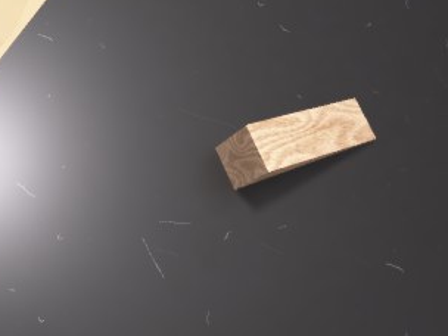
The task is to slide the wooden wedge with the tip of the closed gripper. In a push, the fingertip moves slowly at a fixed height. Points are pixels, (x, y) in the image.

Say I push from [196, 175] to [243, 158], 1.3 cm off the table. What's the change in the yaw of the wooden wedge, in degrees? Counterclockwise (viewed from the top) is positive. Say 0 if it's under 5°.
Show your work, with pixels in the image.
In the image, it goes mostly right.
The center of mass is at [287, 144].
The push's line passes through the center of mass.
Pushing right, through the center of mass, slides it with almost no turn.
Answer: 0
